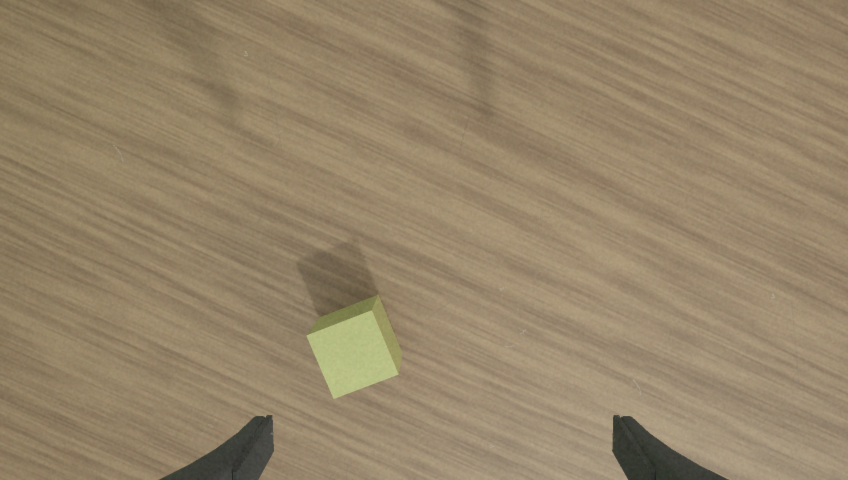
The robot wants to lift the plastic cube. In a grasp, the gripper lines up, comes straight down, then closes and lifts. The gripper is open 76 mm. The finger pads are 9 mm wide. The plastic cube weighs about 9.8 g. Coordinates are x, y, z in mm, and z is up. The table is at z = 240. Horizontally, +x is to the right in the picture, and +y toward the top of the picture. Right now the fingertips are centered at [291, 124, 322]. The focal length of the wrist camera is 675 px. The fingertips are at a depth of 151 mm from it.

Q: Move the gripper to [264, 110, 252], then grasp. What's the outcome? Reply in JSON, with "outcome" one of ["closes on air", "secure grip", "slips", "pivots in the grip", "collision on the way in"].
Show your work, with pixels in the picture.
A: Open fingertips: [245, 382] and [475, 382]
Their height above the table: 12 mm
Way in: clear.
The fingers overlap it by 10 mm from their tips.
They meet a corner or a slope.
That's too steep for friction to hold.
Answer: {"outcome": "slips"}

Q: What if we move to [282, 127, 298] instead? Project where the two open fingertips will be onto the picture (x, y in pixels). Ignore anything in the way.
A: [262, 381] and [555, 380]

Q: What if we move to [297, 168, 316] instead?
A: [299, 233] and [641, 231]
